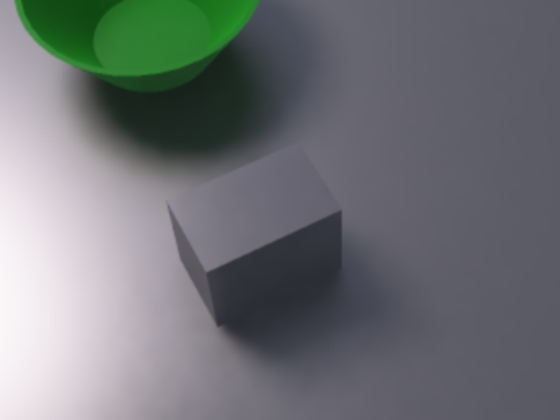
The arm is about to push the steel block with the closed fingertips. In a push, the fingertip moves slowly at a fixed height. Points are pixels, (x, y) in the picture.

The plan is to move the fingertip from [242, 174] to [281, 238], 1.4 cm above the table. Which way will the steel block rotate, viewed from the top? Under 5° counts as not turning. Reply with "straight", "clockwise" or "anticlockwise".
clockwise
